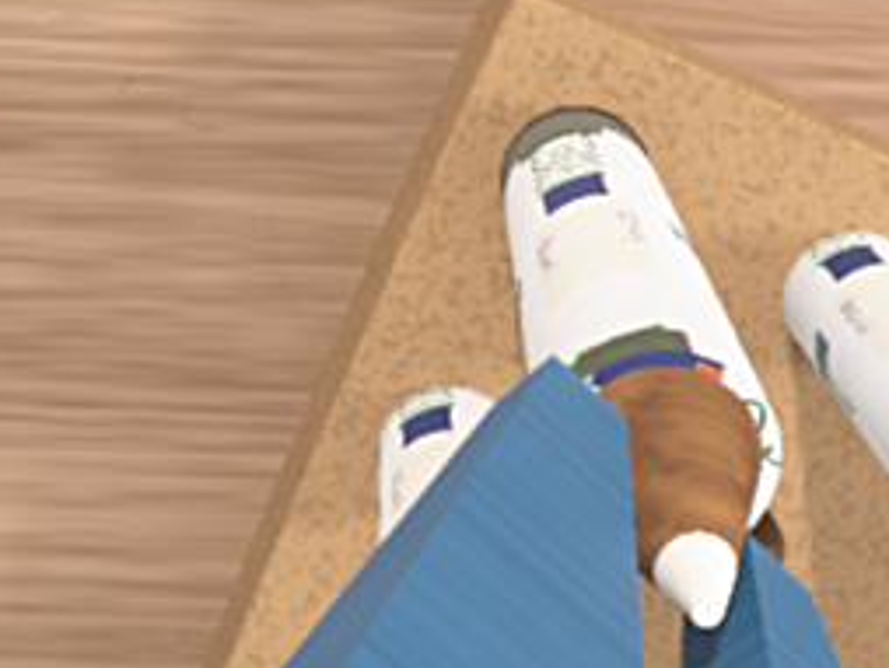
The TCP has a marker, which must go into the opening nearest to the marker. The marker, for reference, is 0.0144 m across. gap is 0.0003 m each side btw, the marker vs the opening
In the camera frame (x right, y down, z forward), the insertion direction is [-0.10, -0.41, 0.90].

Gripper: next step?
It's lined up and straight, so push it straight in.
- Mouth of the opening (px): [576, 180]
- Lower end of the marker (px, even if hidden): [575, 179]
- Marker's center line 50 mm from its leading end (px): [630, 357]
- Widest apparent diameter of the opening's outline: 152 px
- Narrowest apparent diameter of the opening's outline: 145 px
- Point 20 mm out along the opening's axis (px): [600, 232]
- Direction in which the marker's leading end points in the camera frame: [-0.07, -0.44, 0.90]
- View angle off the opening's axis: 14 degrees
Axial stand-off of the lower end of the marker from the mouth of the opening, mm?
Can't tell exactly from nearly end-on: about 0 to 14 mm. A look from the side would help.
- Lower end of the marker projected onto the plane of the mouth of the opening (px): [574, 178]
